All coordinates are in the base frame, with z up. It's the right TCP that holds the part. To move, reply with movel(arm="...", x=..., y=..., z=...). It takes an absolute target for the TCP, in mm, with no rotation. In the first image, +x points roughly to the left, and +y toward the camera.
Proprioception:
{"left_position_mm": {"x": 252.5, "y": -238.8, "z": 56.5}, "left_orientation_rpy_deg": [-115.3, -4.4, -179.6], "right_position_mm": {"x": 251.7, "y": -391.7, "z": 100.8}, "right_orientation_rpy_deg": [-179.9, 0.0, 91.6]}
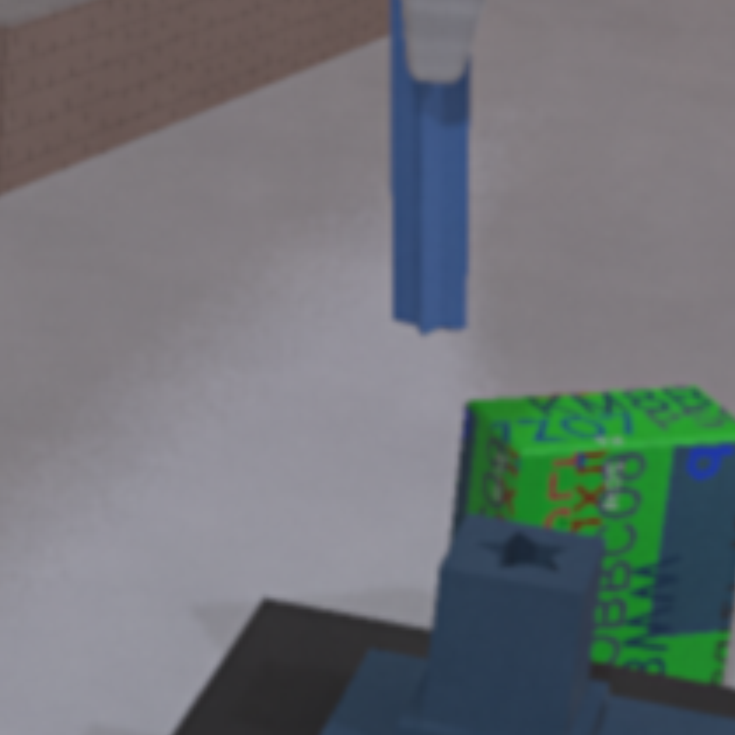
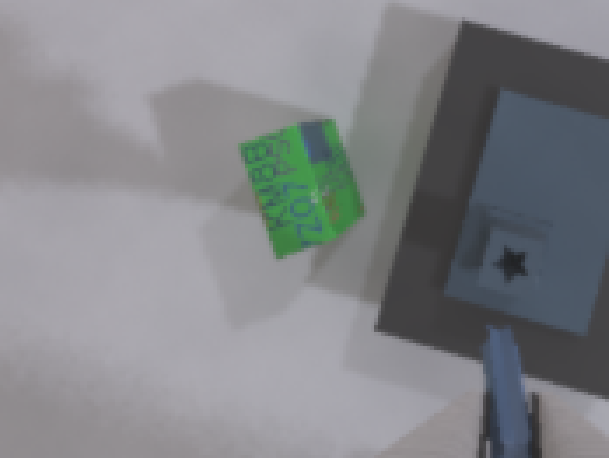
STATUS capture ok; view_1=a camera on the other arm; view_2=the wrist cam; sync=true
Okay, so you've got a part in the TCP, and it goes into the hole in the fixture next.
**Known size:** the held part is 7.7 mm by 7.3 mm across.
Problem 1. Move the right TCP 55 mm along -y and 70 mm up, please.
movel(arm="right", x=251.7, y=-446.7, z=170.8)
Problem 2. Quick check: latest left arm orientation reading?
[-115.3, -4.4, -179.6]
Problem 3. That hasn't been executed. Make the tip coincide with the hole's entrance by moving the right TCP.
movel(arm="right", x=240.3, y=-389.6, z=78.2)
